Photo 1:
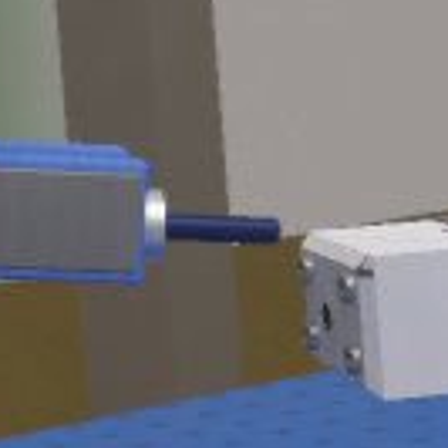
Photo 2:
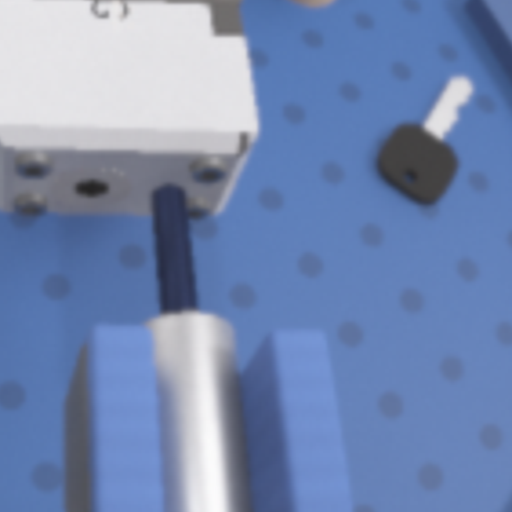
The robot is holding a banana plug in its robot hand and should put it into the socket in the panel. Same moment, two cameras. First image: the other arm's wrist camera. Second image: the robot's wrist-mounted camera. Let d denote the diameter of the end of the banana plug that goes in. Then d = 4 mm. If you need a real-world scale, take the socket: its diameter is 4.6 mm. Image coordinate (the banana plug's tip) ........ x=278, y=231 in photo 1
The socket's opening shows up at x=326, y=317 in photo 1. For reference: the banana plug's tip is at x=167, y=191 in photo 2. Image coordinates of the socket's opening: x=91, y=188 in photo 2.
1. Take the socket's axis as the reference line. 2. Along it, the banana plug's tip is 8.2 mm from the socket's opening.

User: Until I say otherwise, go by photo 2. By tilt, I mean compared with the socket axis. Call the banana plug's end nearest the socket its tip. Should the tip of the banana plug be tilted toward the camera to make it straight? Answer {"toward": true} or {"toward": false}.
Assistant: {"toward": true}

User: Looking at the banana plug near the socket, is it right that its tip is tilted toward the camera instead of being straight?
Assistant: No

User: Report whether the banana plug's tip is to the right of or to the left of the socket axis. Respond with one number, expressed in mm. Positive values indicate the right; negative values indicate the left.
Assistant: +9.0

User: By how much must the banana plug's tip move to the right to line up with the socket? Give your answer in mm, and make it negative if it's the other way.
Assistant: -9.0

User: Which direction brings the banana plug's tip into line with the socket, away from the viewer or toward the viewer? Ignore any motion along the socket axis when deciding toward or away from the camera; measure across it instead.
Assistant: away

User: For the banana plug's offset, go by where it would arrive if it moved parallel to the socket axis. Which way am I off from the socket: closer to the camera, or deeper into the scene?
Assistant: Closer to the camera.

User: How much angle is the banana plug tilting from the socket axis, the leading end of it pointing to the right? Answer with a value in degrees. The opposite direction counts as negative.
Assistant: -1

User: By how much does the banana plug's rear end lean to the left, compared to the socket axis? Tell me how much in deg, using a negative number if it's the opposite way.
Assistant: -1
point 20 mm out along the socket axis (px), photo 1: x=197, y=330
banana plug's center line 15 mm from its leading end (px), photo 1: x=178, y=226
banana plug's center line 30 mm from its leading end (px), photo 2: x=190, y=453
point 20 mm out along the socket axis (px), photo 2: x=94, y=337
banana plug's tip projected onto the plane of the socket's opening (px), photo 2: x=163, y=128
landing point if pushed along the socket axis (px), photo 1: x=332, y=226

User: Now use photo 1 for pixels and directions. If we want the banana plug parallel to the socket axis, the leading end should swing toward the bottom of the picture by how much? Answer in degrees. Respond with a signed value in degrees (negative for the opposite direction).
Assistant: -8

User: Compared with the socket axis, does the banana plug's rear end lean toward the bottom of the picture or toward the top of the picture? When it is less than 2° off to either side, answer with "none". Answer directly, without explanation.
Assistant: up
